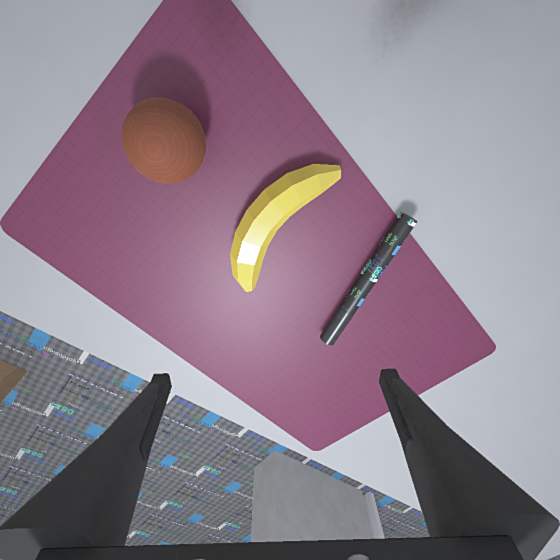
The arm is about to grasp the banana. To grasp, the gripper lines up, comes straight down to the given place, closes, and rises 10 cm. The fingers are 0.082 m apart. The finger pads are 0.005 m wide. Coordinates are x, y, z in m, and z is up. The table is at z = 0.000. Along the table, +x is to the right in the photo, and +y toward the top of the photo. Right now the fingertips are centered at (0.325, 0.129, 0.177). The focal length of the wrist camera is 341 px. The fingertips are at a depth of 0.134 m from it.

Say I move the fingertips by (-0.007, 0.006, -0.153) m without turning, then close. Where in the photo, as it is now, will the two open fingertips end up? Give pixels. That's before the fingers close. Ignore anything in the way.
(211, 227) and (316, 226)

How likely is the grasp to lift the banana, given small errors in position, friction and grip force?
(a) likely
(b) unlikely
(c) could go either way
b

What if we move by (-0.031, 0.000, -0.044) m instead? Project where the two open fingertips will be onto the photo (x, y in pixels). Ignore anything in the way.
(131, 315) and (294, 313)

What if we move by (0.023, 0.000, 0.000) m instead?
(230, 378) and (437, 374)

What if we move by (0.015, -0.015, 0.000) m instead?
(212, 406) and (409, 401)

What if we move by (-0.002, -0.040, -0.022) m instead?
(189, 405) and (351, 402)

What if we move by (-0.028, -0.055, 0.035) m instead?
(95, 554) and (310, 548)

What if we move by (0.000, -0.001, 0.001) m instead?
(170, 384) and (379, 379)

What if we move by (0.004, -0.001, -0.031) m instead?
(197, 332) and (370, 329)
